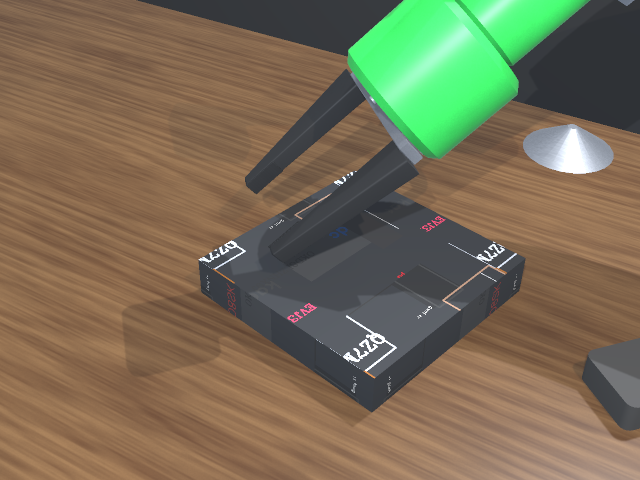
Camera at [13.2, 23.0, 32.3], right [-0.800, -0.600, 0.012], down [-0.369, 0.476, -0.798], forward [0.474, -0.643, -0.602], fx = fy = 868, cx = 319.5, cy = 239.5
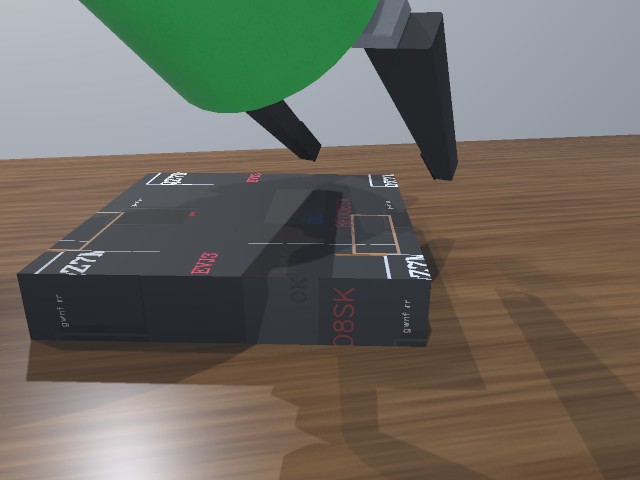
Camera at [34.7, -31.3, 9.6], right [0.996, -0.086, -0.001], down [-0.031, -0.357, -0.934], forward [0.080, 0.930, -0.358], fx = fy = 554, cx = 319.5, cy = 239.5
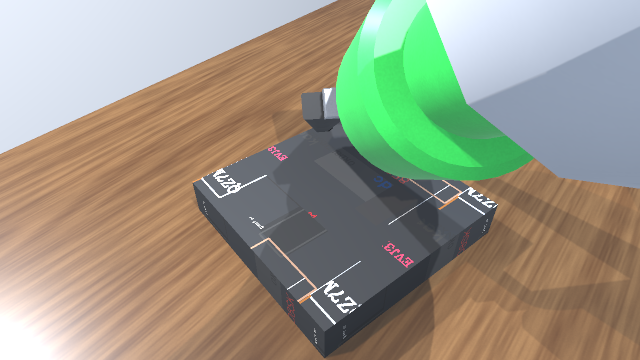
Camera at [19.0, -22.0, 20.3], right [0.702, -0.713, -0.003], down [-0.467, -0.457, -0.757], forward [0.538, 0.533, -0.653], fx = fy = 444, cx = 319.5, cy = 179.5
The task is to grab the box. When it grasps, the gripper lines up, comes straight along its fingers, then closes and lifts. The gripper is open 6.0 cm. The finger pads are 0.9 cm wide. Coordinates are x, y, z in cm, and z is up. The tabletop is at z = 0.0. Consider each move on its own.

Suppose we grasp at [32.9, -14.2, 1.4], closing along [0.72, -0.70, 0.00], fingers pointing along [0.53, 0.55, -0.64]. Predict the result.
A finger hits the box on the way in.

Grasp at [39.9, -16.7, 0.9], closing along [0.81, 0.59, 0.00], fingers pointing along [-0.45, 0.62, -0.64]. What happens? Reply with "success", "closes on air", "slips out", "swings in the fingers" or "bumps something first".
closes on air
